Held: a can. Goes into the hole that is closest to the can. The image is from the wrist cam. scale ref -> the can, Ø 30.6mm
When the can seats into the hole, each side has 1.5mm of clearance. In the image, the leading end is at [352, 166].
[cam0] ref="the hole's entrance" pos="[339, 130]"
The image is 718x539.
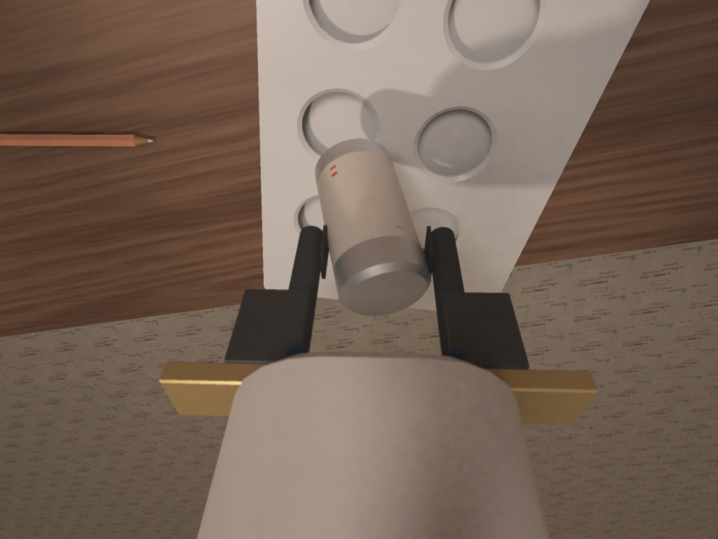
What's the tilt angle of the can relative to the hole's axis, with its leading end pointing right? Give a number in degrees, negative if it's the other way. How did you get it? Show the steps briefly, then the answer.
Leading end at [352, 166]
50 mm back along its center line: [380, 270]
If it were straight, that would be at [345, 250]
The difference has a component of 38.6 px right
At about 3.09 px/mm, that's 38.6 / 3.09 = 12.5 mm
Its back end leans asin(12.5 / 50) = 14° that way, so its leading end points left
Answer: -14
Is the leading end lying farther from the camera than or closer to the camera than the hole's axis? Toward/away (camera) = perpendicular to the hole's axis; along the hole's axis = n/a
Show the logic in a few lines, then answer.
Leading end at [352, 166], hole at [339, 130]
Gap along the axis ≈ 31.9 mm
Pushed straight in, it lands at [356, 128]
Its miss has a component of 4.1 px closer to the camera
Scale that way ≈ 2.11 px/mm
Offset = 4.1 / 2.11 = 1.9 mm
Answer: closer
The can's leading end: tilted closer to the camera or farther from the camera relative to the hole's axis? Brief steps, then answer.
Leading end at [352, 166]
50 mm back along its center line: [380, 270]
If it were straight, that would be at [345, 250]
The difference has a component of 20.6 px farther from the camera
At about 2.3 px/mm, that's 20.6 / 2.3 = 9.0 mm
Its back end leans asin(9.0 / 50) = 10° that way, so its leading end points closer to the camera
Answer: closer
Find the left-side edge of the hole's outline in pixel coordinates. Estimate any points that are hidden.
[301, 125]
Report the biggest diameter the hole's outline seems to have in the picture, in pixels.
76 px
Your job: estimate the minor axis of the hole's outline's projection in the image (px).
70 px
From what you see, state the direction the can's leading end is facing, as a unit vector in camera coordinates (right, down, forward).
[-0.19, -0.82, 0.54]
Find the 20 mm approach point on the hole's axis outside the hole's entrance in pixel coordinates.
[335, 153]
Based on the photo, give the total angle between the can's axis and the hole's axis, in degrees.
18 degrees
